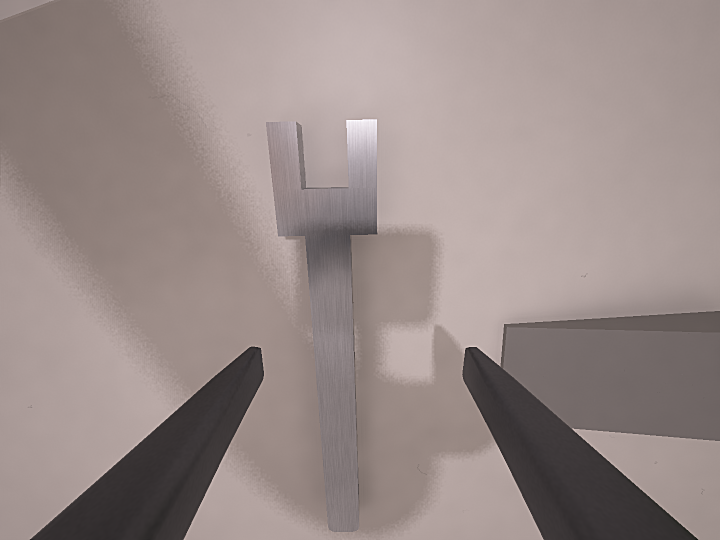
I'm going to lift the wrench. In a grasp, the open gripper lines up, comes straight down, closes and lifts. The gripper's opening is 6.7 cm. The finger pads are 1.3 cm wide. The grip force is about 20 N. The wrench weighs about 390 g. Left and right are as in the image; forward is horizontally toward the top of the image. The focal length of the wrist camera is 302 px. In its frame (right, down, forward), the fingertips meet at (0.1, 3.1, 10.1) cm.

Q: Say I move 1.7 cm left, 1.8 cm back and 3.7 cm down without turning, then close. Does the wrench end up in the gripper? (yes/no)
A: yes
